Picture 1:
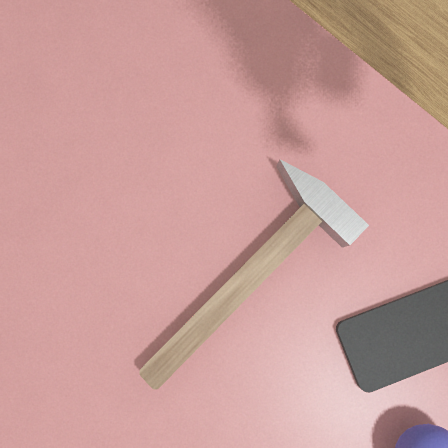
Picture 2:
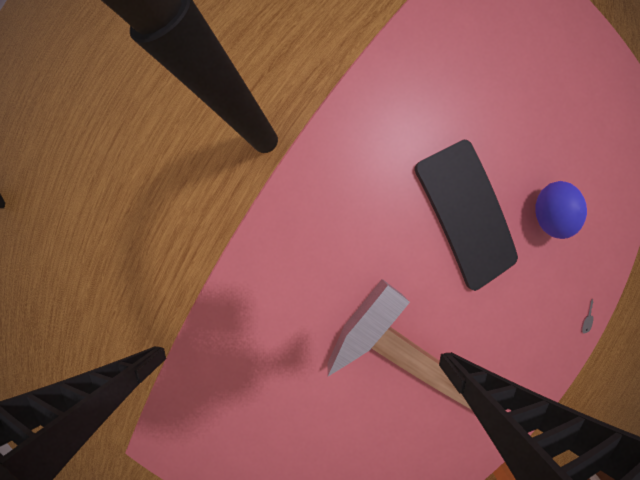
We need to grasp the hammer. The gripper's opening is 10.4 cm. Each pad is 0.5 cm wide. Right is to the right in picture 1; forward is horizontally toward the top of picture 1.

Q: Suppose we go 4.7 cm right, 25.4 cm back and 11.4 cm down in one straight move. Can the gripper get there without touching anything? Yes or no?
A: Yes
